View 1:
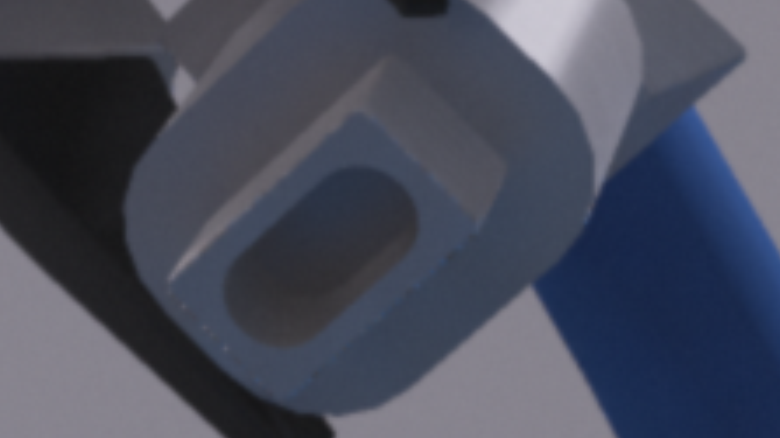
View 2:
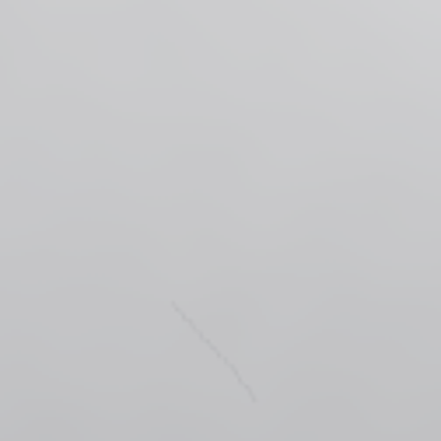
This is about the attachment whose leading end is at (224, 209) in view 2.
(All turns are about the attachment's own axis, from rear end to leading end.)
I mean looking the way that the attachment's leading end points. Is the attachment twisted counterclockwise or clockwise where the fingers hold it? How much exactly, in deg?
Counterclockwise, 29°
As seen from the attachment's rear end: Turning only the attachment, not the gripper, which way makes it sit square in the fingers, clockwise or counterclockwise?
Clockwise
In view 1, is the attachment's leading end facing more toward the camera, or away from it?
Toward
